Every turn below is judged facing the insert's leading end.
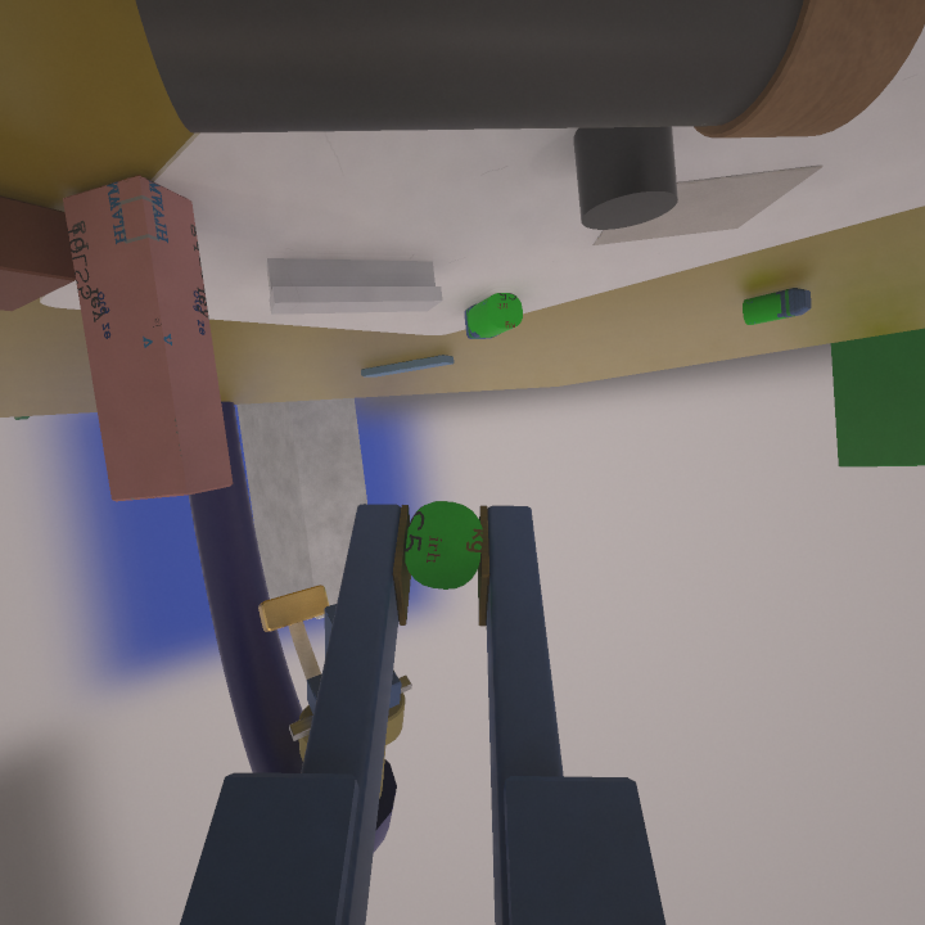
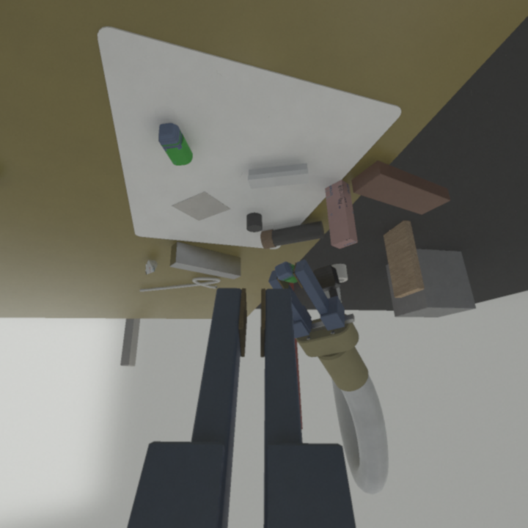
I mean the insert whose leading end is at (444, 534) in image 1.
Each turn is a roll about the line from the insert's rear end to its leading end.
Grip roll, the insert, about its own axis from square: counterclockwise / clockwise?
Counterclockwise
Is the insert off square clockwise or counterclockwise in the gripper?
Counterclockwise
